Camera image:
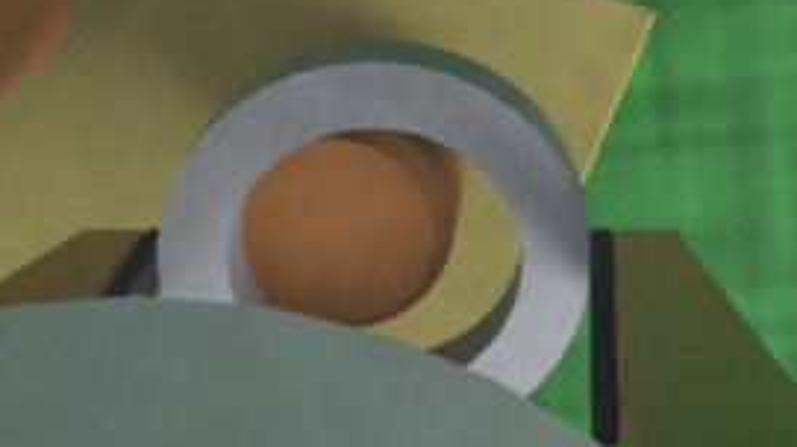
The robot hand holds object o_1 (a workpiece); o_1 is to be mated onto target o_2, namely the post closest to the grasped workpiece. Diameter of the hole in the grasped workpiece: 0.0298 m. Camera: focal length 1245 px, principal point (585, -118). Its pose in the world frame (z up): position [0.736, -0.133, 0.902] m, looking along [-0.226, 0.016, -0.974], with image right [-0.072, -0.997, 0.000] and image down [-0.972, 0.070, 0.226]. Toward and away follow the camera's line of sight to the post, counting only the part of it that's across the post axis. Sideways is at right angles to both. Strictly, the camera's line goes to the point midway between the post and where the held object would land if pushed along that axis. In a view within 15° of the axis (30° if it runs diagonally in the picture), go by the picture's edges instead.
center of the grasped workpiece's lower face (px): (383, 231)
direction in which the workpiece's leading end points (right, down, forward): [-0.05, -0.23, 0.97]
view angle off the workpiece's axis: 29 degrees
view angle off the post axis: 31 degrees
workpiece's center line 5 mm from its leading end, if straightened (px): (375, 255)
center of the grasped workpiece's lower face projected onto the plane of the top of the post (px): (384, 226)
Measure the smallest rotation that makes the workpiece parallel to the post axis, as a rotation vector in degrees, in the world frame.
[-3, 0, 0]
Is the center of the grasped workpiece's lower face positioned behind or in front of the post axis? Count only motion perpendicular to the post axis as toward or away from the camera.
in front
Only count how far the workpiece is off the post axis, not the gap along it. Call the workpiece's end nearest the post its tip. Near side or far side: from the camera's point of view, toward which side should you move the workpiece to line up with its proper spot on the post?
Far side
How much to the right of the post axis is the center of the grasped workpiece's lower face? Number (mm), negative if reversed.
+5
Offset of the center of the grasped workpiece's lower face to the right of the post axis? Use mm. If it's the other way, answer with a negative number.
+5
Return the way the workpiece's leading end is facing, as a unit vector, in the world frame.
[0.00, 0.05, -1.00]
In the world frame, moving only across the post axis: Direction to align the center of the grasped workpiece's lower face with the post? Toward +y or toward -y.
+y
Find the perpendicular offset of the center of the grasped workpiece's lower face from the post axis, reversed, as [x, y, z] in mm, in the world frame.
[-0.4, 5.8, 0.0]
